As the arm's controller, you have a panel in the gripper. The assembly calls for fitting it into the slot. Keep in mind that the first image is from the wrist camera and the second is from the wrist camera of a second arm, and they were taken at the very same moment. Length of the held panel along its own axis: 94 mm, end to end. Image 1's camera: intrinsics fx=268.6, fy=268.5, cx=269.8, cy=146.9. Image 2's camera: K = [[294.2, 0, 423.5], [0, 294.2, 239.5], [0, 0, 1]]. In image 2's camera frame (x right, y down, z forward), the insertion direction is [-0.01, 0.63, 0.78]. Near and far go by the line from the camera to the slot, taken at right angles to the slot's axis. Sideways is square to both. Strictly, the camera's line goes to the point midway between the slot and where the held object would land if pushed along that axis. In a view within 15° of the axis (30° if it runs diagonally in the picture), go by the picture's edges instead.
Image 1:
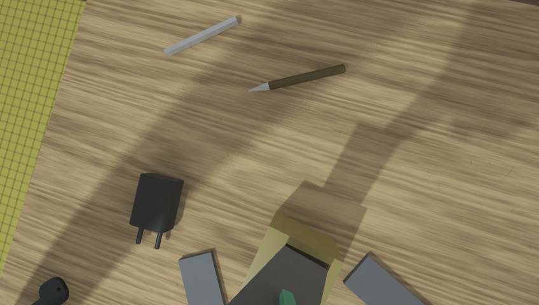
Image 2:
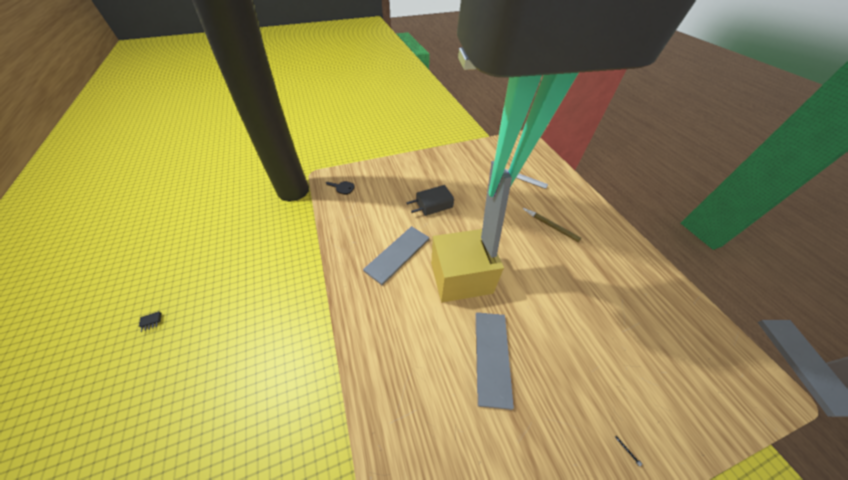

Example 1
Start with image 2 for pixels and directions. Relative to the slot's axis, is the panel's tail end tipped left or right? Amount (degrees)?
Left, 6°
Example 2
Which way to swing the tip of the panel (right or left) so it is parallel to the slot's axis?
Left
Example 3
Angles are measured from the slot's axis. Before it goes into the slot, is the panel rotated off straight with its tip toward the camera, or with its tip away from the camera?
It's rotated with its tip toward the camera.
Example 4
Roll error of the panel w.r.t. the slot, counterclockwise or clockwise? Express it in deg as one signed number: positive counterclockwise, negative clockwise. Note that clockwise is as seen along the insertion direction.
0
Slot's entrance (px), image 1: (305, 259)
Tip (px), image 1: (303, 261)
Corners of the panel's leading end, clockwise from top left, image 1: (284, 245), (327, 270), (324, 278), (280, 253)
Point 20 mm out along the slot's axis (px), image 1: (306, 270)
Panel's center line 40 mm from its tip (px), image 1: (292, 283)
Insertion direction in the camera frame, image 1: [0.11, 0.05, 0.99]
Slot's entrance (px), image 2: (488, 251)
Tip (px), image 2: (488, 247)
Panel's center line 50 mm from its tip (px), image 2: (494, 209)
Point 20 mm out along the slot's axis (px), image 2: (491, 240)
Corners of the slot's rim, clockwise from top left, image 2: (480, 240), (486, 239), (496, 263), (490, 264)
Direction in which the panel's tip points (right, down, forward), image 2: [0.03, 0.75, 0.66]
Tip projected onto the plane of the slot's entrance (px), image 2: (487, 250)
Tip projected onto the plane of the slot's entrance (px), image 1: (303, 258)
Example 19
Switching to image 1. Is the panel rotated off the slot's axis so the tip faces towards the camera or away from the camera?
Away
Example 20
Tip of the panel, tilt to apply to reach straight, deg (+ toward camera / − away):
4°
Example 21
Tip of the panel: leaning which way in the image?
Right
